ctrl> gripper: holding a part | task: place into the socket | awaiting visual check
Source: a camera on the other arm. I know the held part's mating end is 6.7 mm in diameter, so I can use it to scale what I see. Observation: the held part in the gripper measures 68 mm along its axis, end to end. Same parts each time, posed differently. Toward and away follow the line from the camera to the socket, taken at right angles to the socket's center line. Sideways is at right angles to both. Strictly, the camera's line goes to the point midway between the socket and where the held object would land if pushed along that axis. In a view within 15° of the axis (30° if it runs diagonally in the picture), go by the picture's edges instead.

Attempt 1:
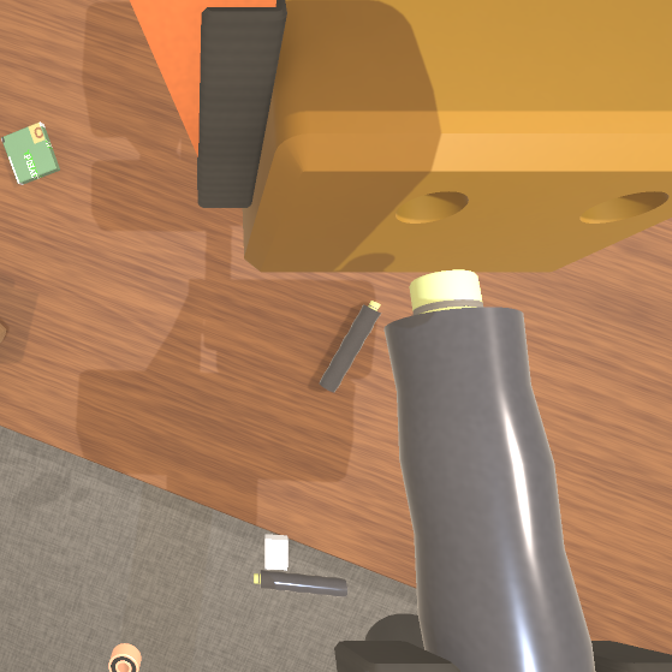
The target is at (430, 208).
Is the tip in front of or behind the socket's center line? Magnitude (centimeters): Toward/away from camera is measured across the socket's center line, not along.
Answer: 0.00 cm
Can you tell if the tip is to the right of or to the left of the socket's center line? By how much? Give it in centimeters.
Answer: 0.00 cm

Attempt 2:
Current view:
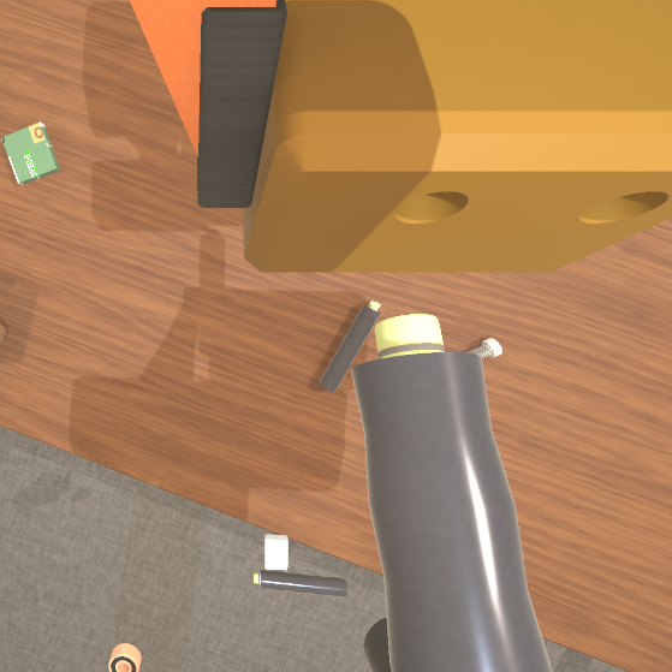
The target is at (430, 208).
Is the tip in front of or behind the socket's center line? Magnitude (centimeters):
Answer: Behind, 0.08 cm
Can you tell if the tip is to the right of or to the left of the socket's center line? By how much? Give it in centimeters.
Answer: Left, 0.43 cm

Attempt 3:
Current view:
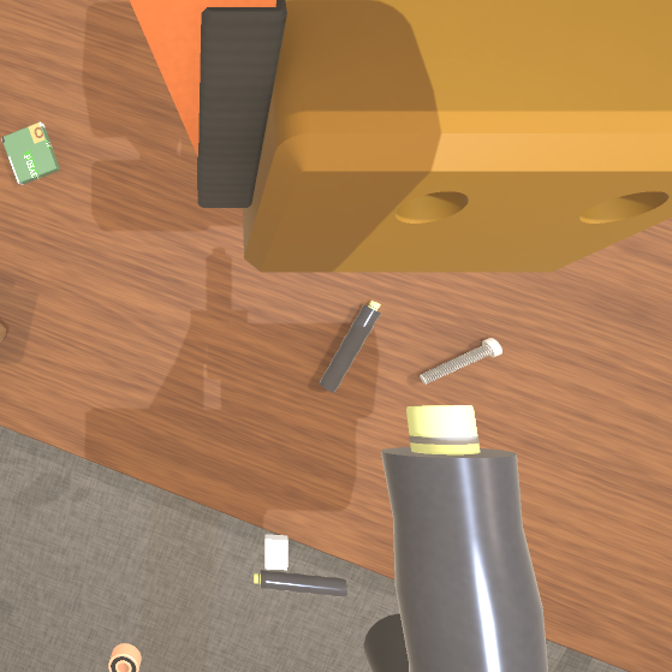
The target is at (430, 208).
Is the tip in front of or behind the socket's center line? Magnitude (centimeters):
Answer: Behind, 0.40 cm
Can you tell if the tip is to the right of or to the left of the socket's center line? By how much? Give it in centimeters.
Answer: Left, 0.22 cm

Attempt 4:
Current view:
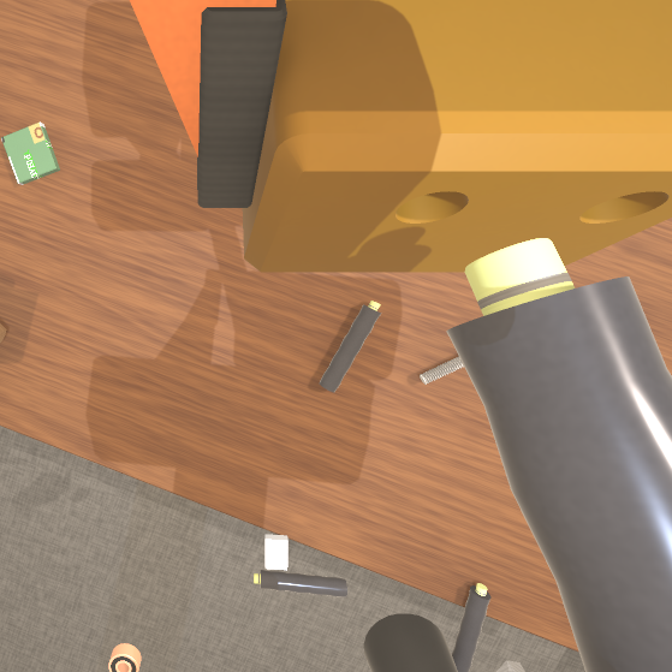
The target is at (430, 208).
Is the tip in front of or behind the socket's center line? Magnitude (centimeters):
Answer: In front, 0.85 cm
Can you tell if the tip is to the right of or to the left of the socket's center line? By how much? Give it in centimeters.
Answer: Right, 0.55 cm

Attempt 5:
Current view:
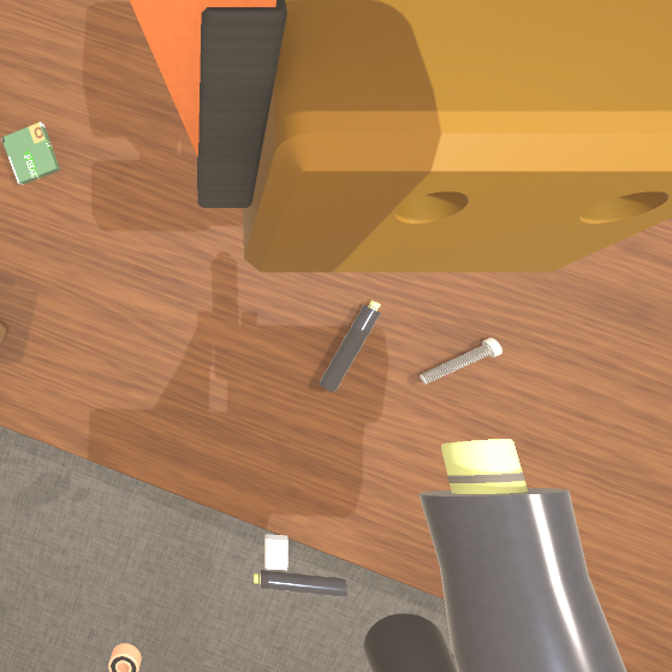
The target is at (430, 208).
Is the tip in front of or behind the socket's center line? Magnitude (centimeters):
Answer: Behind, 0.36 cm
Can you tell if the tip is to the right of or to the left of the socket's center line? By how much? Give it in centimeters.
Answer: Right, 0.06 cm

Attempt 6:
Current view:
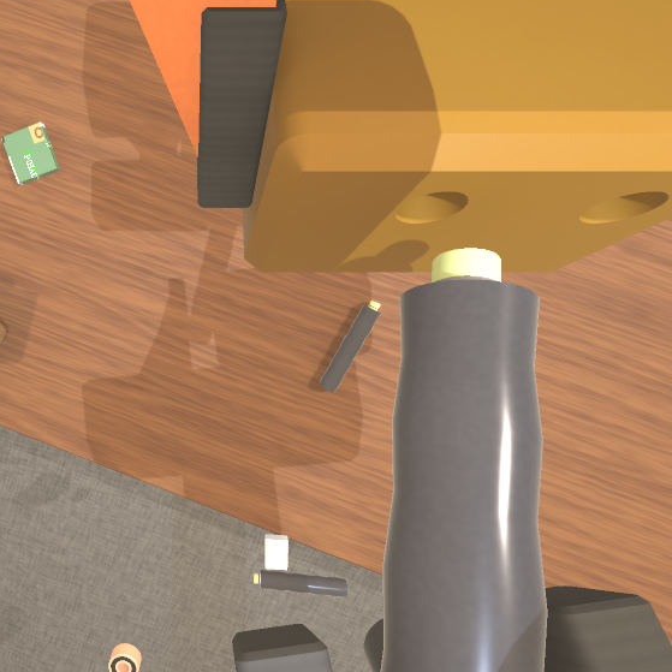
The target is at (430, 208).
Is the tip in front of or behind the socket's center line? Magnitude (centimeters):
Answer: Behind, 0.21 cm
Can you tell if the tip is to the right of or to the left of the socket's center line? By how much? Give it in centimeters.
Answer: Right, 0.25 cm

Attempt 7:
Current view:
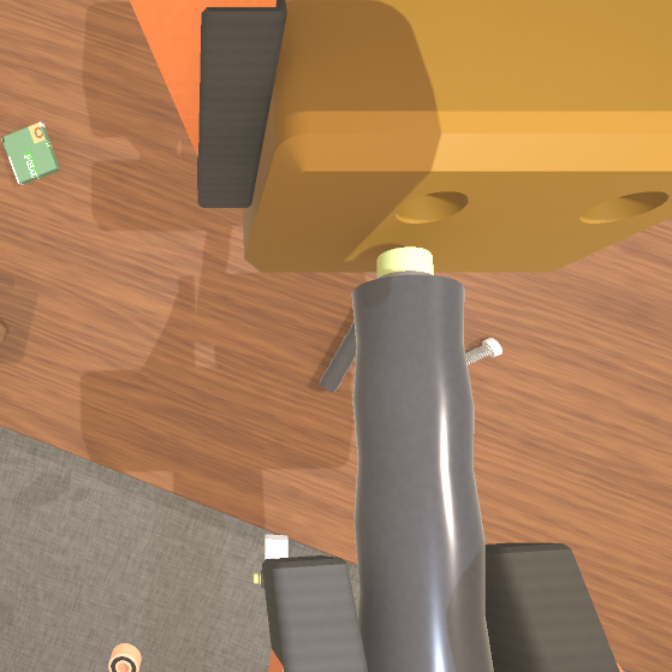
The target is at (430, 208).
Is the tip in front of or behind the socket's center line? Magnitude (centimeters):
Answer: Behind, 0.73 cm
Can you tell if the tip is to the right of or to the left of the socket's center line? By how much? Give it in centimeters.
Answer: Left, 0.37 cm

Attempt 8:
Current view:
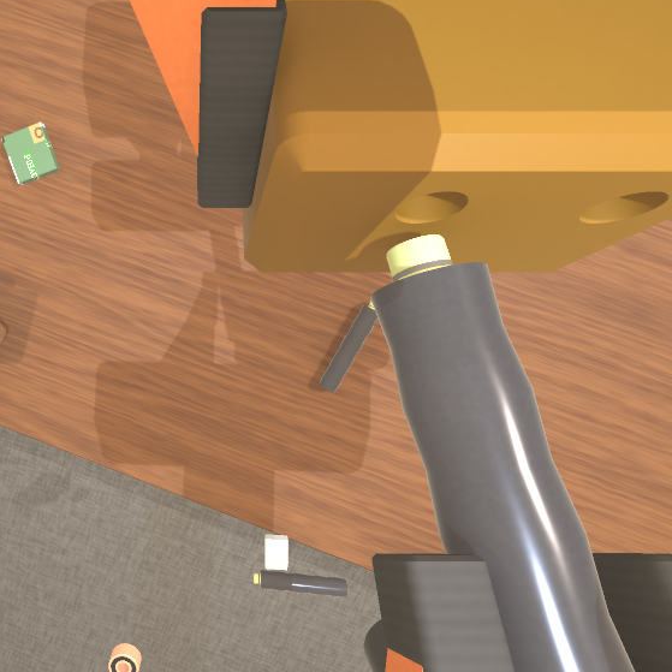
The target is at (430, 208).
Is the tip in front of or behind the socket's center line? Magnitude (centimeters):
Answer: Behind, 0.39 cm
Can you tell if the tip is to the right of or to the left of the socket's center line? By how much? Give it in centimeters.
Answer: Left, 0.24 cm
